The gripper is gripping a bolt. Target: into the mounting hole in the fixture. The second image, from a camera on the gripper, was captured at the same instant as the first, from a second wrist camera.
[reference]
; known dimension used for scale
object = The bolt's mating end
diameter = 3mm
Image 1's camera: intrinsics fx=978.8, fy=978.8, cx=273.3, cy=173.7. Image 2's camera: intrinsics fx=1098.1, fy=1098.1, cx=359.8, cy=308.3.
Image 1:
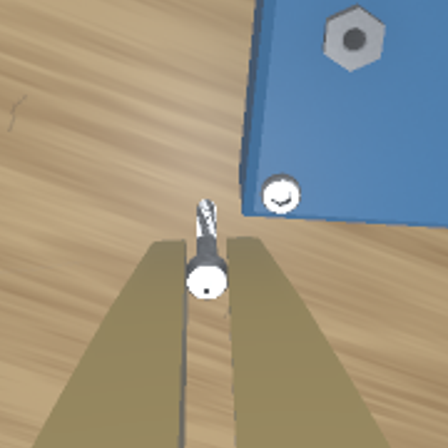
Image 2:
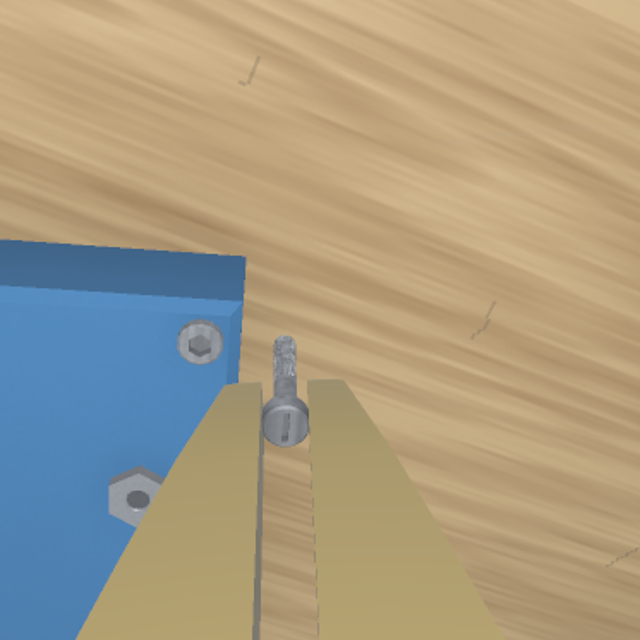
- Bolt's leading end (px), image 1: (206, 207)
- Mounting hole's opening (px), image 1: (354, 40)
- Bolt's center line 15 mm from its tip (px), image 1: (206, 256)
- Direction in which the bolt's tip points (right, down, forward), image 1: [-0.07, -0.42, 0.90]
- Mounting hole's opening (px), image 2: (138, 501)
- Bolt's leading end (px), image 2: (284, 344)
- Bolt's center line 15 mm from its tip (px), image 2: (285, 398)
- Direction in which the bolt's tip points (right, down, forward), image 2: [-0.07, -0.42, 0.90]
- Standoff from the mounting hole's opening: 1.5 mm
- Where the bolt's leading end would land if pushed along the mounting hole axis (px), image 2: (284, 339)
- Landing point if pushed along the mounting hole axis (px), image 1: (206, 203)
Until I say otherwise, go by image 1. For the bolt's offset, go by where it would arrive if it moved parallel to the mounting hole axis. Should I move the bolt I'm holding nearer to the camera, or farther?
I should move it nearer.
